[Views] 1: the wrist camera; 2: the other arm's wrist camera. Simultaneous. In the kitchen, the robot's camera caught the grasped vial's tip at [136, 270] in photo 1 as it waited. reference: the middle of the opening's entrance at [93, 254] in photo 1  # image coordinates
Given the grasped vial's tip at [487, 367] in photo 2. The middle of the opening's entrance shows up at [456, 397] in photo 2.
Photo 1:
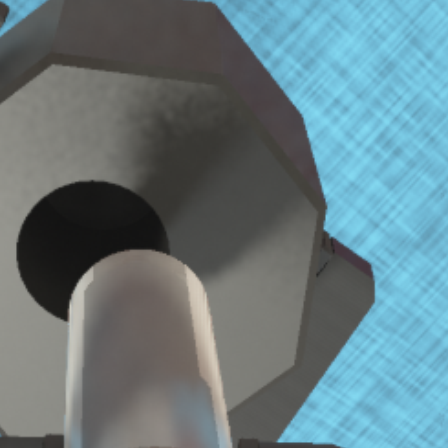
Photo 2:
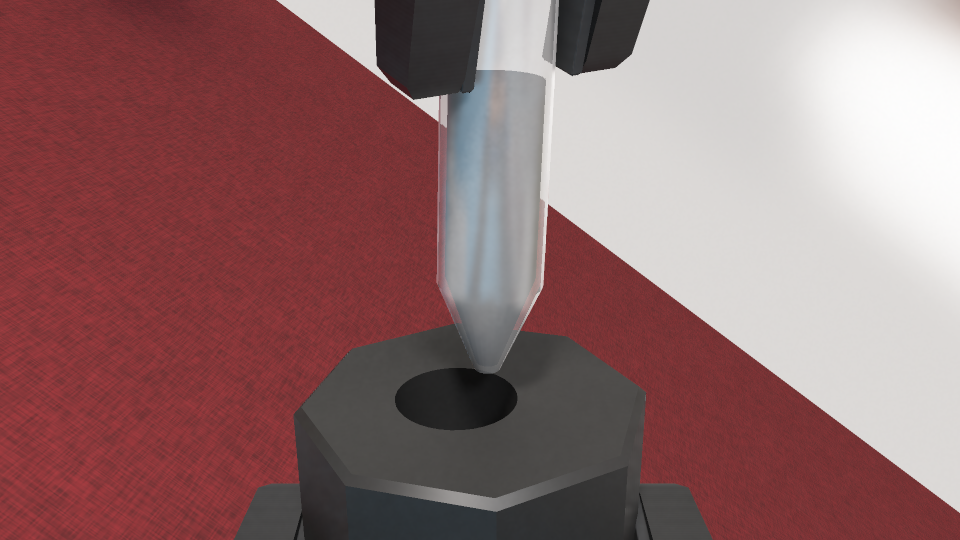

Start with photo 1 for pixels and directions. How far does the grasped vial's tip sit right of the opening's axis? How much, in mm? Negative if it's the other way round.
4.1
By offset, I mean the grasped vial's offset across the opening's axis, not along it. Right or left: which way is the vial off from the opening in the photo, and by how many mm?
Right, 4.1 mm
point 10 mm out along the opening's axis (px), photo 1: [88, 294]
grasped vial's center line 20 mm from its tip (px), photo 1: [141, 360]
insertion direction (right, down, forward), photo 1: [0.02, -0.22, 0.98]
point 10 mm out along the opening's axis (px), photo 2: [455, 319]
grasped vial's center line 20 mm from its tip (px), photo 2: [492, 203]
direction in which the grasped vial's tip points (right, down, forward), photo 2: [-0.02, 0.93, 0.36]
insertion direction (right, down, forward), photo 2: [0.01, 0.92, 0.38]
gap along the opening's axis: 2.8 mm
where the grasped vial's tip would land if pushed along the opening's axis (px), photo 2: [487, 388]
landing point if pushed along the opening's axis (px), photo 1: [137, 259]
